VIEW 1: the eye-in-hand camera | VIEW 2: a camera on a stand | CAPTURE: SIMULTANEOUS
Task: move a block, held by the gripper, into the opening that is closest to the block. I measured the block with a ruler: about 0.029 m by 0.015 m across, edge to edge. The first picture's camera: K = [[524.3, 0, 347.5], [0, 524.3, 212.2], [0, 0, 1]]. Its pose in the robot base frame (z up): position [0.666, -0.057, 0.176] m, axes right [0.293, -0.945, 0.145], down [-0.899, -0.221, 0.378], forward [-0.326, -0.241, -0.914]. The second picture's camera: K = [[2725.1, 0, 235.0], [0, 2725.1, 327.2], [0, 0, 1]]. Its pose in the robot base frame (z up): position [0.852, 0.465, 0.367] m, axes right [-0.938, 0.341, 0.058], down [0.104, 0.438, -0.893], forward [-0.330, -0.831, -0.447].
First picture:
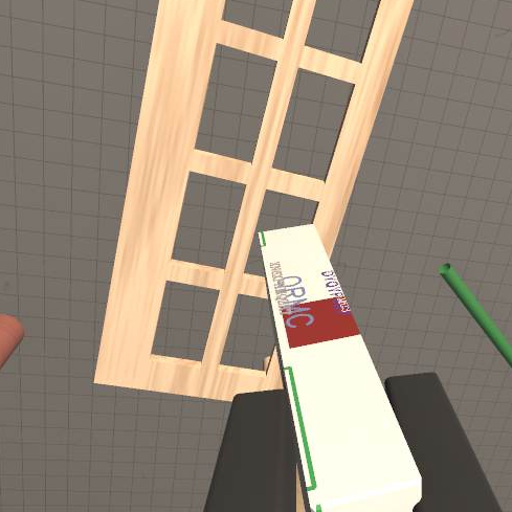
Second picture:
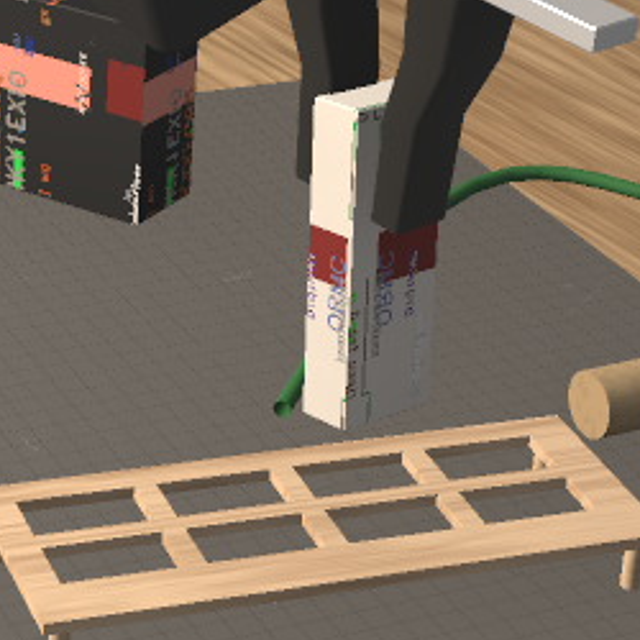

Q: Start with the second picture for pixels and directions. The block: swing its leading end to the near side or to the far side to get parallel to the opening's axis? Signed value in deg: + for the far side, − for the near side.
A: 5

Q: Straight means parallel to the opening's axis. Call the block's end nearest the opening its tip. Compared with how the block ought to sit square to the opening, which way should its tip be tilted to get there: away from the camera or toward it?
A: Away from the camera

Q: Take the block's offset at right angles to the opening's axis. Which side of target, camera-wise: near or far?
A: Far.

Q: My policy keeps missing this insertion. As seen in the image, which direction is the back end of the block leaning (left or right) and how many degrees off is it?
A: Left, 2 degrees

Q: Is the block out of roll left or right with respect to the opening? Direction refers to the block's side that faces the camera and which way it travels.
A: right

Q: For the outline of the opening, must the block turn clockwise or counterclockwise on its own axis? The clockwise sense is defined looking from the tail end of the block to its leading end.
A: clockwise

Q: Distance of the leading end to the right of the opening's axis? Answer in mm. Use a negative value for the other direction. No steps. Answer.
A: 0.0
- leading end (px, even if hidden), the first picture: (291, 273)
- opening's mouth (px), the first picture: (280, 240)
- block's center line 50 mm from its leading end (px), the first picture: (327, 401)
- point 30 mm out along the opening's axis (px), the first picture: (283, 290)
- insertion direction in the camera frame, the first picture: [-0.14, -0.38, 0.91]
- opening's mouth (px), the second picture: (359, 474)
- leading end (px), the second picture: (365, 408)
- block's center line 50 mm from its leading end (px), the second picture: (374, 219)
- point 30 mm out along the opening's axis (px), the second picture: (369, 369)
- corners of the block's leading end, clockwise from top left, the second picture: (305, 413), (386, 386), (425, 403), (344, 431)
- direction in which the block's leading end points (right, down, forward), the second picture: [-0.02, 0.93, 0.37]
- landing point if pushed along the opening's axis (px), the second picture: (360, 467)
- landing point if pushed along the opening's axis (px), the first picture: (289, 246)
